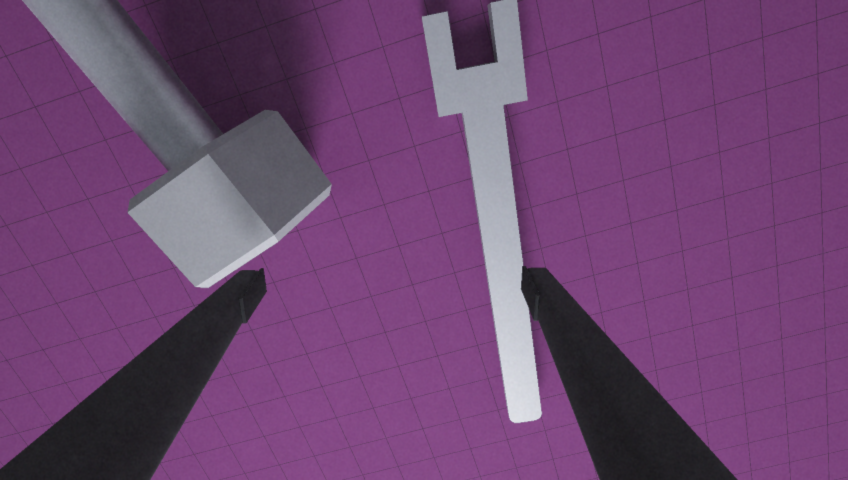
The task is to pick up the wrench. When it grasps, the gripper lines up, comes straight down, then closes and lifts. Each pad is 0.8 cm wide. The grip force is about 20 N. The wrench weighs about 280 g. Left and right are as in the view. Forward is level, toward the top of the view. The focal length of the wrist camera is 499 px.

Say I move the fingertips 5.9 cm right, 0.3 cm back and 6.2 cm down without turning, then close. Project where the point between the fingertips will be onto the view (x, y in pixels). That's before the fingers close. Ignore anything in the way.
(533, 224)

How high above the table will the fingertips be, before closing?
0.7 cm

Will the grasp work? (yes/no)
yes

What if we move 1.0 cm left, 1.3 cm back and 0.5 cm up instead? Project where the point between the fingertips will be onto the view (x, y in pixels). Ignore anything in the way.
(363, 320)

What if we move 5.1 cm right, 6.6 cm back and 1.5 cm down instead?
(527, 412)

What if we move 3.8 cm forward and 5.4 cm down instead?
(398, 133)

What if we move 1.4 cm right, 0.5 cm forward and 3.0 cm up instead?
(438, 309)

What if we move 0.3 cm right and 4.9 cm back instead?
(405, 401)

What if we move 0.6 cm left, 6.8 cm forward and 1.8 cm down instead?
(371, 55)

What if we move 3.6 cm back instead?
(395, 372)

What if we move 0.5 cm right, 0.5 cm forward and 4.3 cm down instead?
(412, 221)
